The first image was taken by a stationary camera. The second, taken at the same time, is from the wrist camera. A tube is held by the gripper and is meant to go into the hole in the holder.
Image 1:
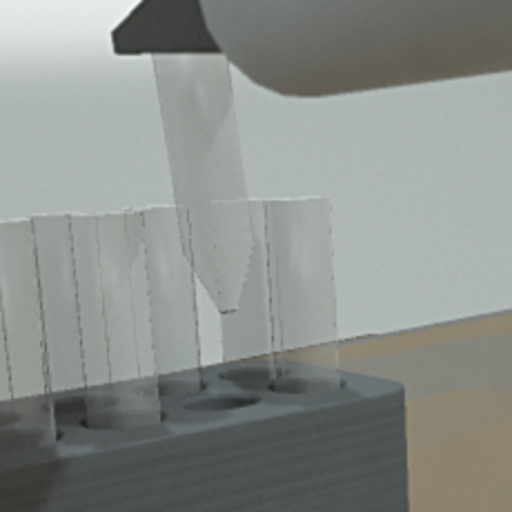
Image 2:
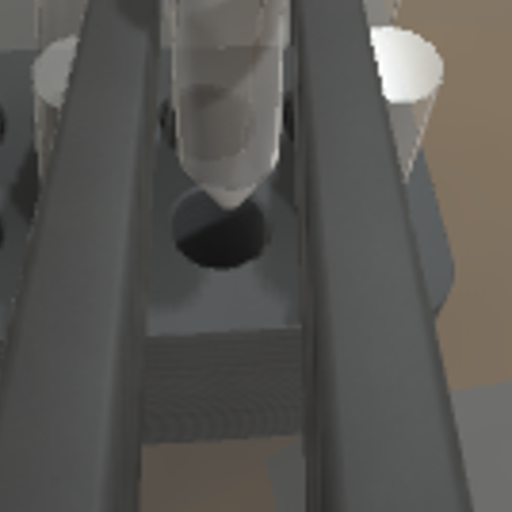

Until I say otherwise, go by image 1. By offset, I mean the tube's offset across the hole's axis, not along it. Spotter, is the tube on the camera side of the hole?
Yes
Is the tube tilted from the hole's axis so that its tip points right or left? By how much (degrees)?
Right, 5°
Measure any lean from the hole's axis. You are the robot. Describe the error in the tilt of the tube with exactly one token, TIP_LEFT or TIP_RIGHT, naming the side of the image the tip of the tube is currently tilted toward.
TIP_RIGHT
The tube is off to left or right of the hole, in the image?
Right
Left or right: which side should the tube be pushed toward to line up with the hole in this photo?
left
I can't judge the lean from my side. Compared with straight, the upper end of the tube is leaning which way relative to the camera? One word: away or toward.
toward
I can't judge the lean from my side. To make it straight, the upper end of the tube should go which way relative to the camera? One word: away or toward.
away
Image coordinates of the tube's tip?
(228, 311)
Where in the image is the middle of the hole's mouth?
(220, 401)
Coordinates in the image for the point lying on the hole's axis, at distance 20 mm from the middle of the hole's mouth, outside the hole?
(213, 308)
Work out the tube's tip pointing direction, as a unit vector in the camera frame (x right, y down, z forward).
[0.14, 0.96, 0.24]
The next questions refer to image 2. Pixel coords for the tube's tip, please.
(228, 199)
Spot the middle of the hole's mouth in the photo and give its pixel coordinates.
(219, 225)
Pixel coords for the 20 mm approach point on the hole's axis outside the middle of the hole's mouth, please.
(229, 157)
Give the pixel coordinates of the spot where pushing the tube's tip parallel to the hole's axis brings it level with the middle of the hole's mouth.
(218, 265)
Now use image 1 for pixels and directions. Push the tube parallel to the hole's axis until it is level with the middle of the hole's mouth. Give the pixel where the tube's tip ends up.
(235, 407)
